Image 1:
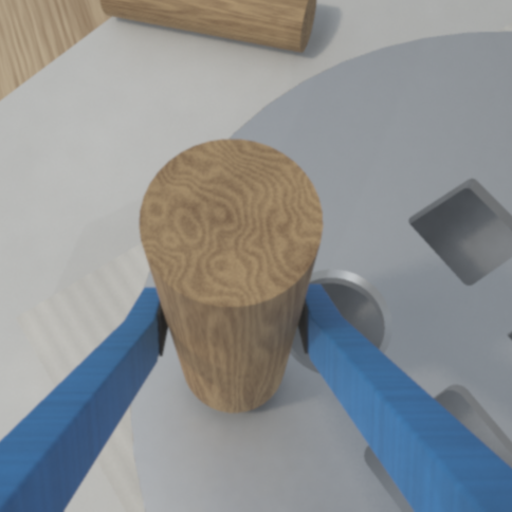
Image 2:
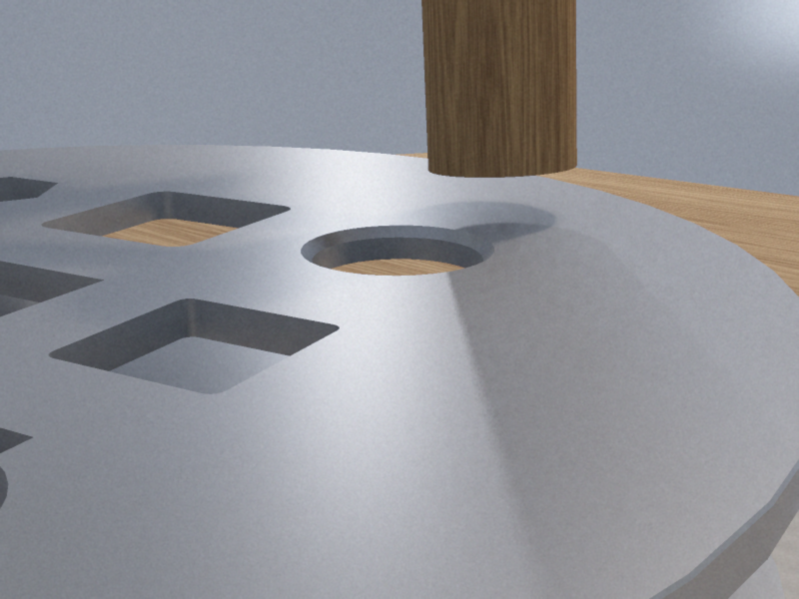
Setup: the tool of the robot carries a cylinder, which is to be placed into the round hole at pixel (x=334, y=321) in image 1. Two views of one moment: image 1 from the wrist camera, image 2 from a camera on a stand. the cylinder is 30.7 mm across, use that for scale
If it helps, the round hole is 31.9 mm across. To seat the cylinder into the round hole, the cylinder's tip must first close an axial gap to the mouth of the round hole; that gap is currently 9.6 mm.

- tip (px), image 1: [233, 360]
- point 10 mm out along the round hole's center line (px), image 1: [338, 309]
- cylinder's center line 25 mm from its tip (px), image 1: [233, 338]
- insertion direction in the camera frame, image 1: [0.04, 0.46, 0.89]
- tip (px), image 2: [502, 167]
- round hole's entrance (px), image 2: [397, 248]
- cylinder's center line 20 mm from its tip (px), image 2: [499, 69]
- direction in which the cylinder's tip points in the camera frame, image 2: [0.04, 0.97, 0.24]
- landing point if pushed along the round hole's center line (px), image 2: [501, 212]
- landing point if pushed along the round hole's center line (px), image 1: [233, 369]

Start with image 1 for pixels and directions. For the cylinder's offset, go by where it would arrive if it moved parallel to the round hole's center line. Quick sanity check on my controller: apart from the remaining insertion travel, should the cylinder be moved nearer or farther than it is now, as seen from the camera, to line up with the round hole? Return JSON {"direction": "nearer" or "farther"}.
{"direction": "farther"}

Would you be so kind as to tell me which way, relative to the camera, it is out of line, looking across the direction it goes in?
Toward the camera

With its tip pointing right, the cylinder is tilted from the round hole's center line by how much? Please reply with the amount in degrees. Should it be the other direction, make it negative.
-1

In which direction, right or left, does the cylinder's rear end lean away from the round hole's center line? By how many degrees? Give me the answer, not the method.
1 degree right

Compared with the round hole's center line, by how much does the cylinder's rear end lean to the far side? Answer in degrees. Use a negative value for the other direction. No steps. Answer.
-4

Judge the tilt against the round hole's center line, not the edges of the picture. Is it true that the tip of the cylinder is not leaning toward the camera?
Yes

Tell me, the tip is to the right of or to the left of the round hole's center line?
left

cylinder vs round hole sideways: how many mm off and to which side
28 mm, left

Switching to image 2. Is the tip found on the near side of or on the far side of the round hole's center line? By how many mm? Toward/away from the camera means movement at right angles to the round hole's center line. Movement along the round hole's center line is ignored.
29 mm to the far side

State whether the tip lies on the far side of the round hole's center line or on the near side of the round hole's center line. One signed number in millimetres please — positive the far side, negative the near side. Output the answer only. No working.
+29
